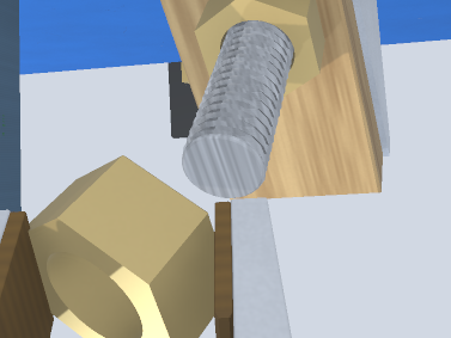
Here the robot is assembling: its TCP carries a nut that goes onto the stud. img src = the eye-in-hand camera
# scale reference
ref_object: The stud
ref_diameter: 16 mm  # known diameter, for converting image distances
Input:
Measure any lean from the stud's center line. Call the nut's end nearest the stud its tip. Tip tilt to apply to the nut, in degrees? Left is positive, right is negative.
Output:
+19°
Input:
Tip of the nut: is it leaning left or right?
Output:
Right.
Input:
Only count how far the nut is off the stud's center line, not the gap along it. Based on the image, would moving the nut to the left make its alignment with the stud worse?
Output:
Yes
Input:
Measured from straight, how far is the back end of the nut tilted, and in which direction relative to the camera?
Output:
7°, away from the camera
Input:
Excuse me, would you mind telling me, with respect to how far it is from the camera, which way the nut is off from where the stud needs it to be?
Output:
Too near the camera
